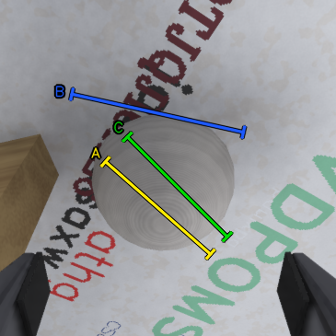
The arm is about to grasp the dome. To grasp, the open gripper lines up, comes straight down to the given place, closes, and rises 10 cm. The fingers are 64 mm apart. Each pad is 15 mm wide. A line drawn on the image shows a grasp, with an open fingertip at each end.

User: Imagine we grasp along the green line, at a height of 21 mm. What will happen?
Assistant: It slips out of the fingers as they lift.
